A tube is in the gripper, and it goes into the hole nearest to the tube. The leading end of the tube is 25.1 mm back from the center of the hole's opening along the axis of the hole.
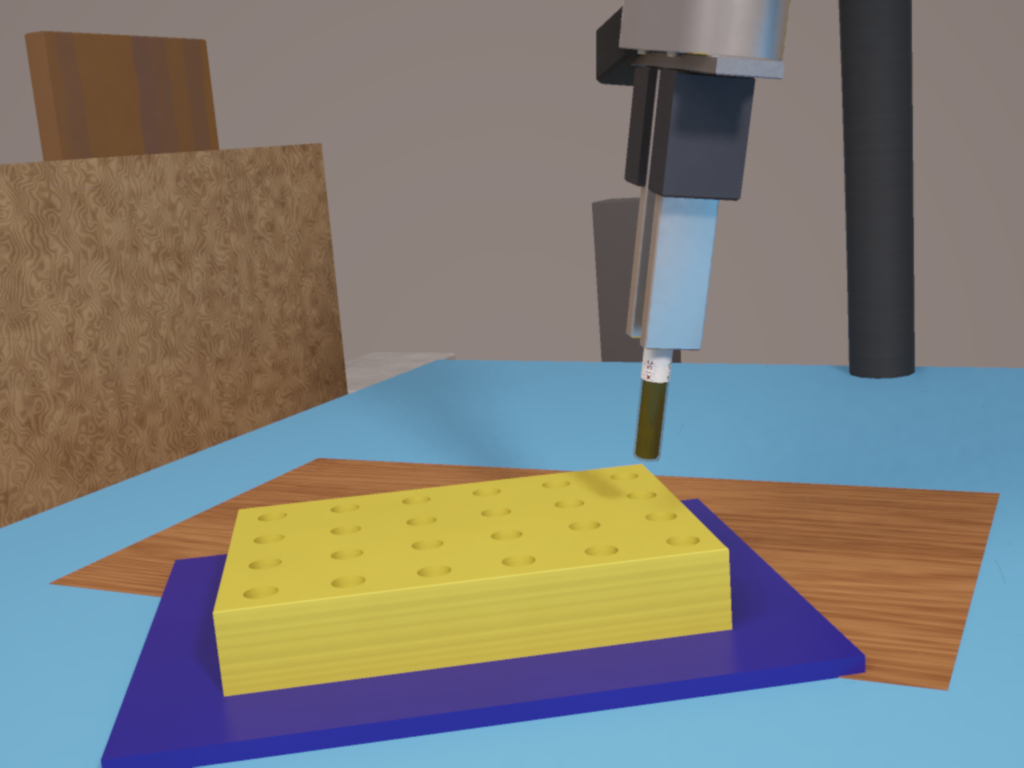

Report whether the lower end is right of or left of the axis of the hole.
left
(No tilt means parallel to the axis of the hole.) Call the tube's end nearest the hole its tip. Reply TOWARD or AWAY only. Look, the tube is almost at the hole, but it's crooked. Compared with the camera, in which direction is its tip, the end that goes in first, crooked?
AWAY
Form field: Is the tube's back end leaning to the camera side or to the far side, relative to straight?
The back end leans 3° to the camera side.
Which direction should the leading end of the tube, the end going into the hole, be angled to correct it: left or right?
right
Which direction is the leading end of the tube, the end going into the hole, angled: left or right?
left
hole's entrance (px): (661, 516)
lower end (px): (646, 457)
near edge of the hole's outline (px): (661, 521)
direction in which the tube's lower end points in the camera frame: [-0.07, 0.96, 0.28]
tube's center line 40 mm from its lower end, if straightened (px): (641, 359)
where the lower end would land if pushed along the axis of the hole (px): (649, 517)
